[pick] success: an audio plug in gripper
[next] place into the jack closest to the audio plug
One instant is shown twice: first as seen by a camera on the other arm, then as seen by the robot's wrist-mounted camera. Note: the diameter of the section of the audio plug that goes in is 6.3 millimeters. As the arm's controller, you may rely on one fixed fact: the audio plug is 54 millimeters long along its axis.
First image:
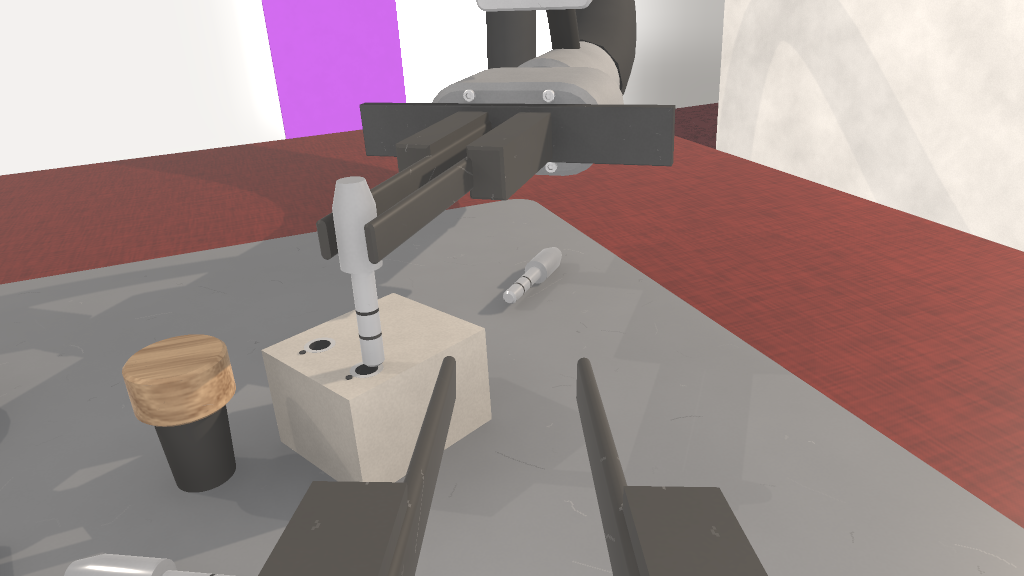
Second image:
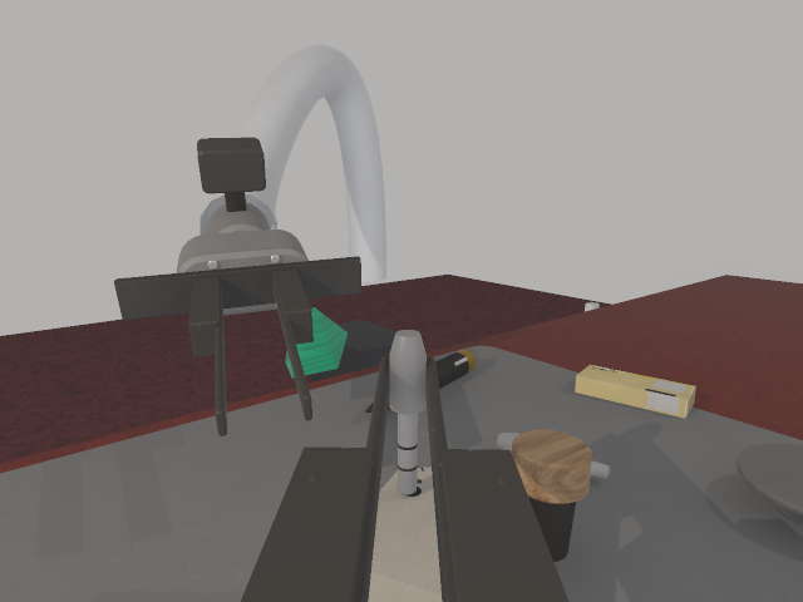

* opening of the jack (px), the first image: (366, 369)
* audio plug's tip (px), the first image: (374, 363)
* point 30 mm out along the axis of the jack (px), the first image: (352, 272)
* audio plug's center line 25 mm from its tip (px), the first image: (363, 282)
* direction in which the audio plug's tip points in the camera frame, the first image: [0.04, 0.92, 0.38]
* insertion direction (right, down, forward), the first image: [0.05, 0.92, 0.40]
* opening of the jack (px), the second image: (411, 491)
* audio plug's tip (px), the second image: (407, 491)
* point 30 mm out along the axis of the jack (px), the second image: (412, 406)
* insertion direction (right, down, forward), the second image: [-0.01, 0.98, 0.21]
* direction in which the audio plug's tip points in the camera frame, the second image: [0.00, 0.97, 0.24]
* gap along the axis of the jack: 1.2 mm
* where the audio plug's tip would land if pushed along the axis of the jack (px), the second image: (407, 494)
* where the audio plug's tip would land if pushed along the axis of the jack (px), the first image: (374, 366)
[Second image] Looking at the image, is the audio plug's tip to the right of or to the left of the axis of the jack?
left
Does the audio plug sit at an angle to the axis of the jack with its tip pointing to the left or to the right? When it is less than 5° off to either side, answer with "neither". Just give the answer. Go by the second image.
neither
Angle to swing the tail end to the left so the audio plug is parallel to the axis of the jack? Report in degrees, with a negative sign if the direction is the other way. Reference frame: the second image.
-0.2
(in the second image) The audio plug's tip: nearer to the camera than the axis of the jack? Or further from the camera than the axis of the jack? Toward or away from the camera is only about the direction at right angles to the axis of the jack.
nearer
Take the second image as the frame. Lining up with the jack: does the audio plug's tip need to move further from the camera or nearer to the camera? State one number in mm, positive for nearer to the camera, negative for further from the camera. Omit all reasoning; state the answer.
-1.9
